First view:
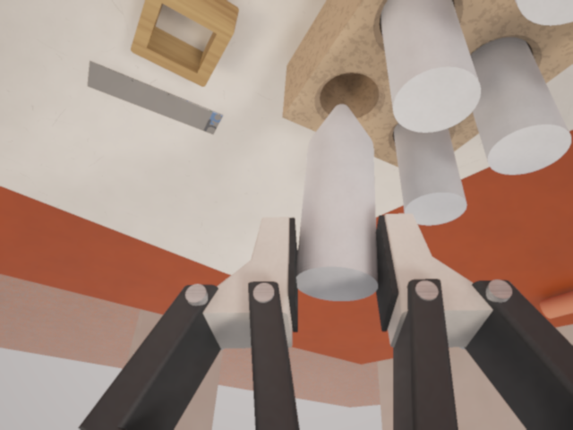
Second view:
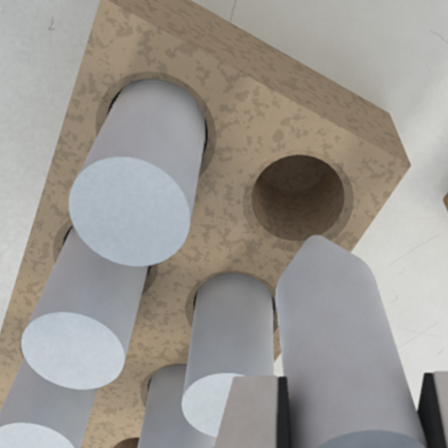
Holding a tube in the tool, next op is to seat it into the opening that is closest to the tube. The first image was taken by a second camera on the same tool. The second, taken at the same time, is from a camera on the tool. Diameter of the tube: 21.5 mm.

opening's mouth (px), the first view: (349, 101)
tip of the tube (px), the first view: (341, 110)
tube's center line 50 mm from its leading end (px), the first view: (337, 227)
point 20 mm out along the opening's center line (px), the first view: (351, 139)
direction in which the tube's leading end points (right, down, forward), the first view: [0.10, -0.83, 0.56]
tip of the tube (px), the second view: (315, 245)
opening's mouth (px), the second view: (298, 203)
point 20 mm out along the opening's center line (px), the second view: (302, 246)
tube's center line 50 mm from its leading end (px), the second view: (346, 395)
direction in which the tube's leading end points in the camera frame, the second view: [-0.06, -0.68, 0.73]
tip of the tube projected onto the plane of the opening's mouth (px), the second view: (313, 222)
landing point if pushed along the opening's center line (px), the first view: (340, 90)
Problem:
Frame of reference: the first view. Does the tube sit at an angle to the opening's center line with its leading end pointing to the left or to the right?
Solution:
right
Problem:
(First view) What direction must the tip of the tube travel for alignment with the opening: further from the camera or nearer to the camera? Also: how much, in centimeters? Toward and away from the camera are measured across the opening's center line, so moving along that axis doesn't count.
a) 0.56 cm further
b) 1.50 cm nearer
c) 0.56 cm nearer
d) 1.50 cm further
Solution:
a
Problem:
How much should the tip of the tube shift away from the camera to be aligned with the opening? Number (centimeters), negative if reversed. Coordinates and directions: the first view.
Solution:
0.56
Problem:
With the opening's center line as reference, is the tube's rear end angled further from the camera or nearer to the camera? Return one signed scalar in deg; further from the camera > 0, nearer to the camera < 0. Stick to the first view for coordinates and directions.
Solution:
-1
